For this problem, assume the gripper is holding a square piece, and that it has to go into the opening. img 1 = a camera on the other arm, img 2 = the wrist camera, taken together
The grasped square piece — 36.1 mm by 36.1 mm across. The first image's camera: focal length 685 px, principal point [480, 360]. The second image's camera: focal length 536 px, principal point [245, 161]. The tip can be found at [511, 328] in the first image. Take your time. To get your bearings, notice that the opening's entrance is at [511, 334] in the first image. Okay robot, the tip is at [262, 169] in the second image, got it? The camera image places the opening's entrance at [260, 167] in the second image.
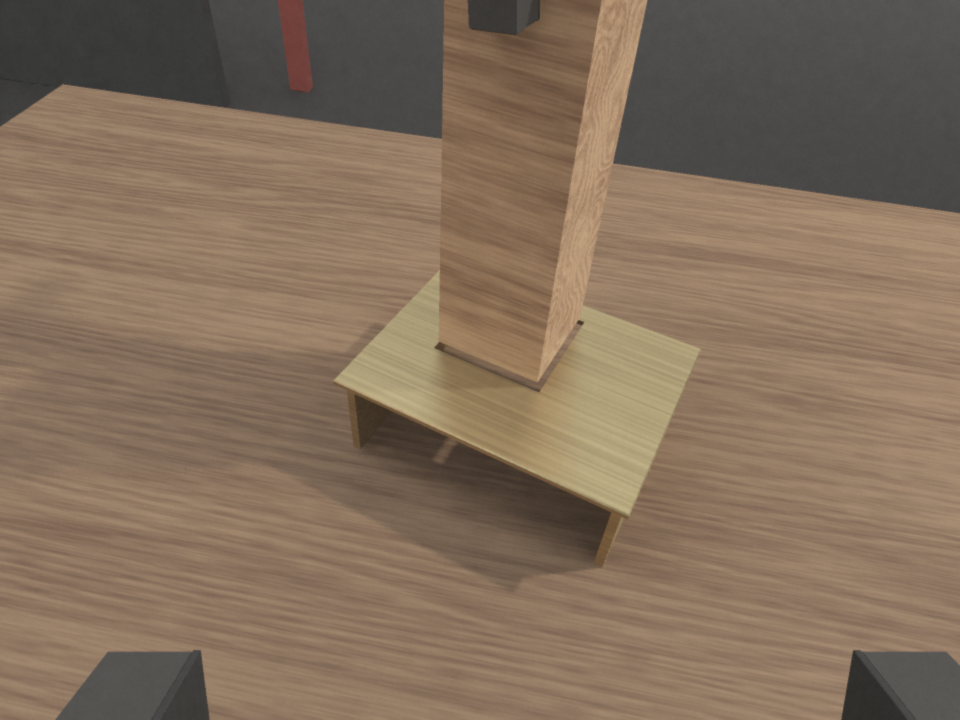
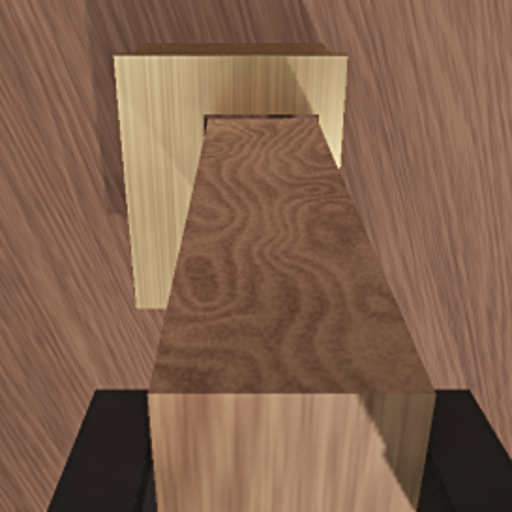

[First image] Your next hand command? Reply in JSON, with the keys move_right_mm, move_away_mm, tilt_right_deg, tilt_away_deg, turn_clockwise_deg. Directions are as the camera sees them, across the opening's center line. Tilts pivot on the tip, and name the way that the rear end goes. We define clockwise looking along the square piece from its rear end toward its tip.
{"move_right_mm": 0.2, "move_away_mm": -0.6, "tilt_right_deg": 0, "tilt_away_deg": 0, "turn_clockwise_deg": 0}

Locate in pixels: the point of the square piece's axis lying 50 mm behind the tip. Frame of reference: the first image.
[526, 201]

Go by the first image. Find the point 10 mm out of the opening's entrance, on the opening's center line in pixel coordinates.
[513, 312]

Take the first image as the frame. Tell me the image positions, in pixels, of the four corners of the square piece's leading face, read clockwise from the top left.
[488, 282], [580, 317], [537, 382], [438, 341]

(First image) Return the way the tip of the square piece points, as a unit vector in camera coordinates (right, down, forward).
[-0.05, 0.70, 0.71]

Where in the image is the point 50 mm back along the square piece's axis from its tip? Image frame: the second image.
[267, 242]

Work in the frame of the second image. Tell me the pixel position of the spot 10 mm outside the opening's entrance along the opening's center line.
[261, 179]

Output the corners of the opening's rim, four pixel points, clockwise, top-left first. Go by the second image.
[203, 114], [319, 114], [313, 217], [206, 217]

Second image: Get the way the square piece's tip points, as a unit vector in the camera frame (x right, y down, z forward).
[0.00, -0.36, 0.93]

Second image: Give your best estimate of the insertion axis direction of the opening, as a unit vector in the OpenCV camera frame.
[0.00, -0.37, 0.93]

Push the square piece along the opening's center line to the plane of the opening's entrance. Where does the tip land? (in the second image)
[261, 166]

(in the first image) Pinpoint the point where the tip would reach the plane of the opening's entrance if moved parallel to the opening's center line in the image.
[510, 333]
